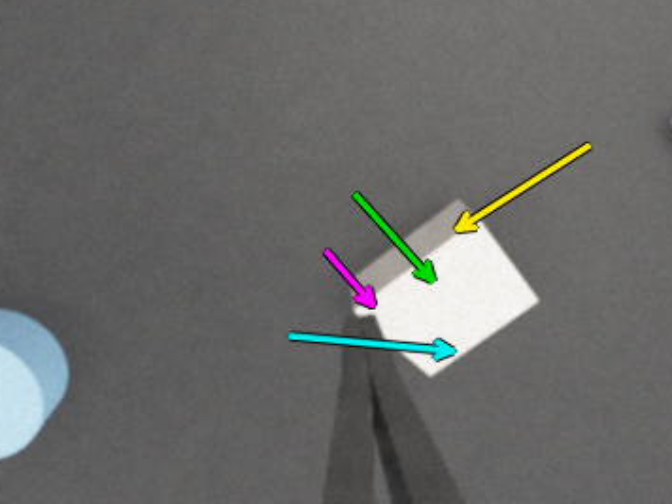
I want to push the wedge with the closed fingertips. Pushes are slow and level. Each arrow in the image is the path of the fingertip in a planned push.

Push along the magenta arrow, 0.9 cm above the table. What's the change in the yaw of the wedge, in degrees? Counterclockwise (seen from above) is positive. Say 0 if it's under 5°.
22
